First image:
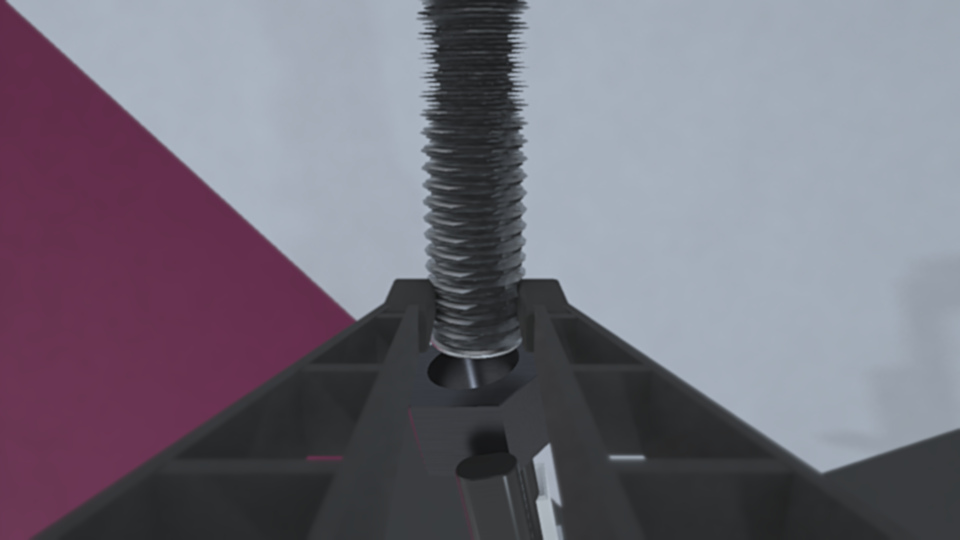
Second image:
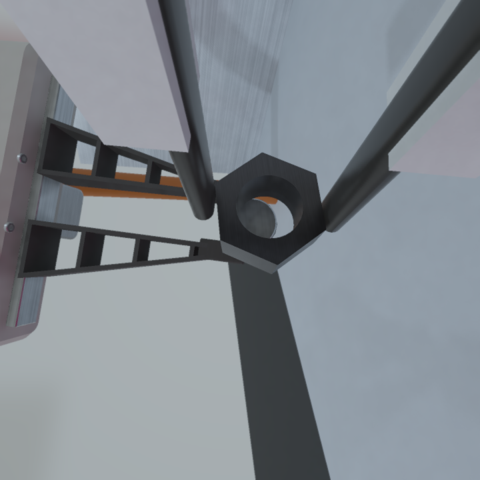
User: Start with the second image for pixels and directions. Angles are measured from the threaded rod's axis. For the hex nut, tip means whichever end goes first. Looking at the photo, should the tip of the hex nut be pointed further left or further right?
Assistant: It should be pointed further right.
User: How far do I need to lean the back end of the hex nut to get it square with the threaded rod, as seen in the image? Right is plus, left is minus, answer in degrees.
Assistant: -2°
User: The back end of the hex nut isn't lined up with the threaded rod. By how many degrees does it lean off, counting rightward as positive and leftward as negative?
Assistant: +2°
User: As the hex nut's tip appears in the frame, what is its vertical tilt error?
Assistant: Tip tilted down
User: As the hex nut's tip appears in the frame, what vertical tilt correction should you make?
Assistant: Tip tilted up
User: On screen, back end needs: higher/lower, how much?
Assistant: Lower, 10°
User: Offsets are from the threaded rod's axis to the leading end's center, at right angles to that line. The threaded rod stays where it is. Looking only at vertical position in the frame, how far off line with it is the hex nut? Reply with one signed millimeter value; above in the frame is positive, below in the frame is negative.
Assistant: -2 mm
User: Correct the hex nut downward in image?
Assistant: No
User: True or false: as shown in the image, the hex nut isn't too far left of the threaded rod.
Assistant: True
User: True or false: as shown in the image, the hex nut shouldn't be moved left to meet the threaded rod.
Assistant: False
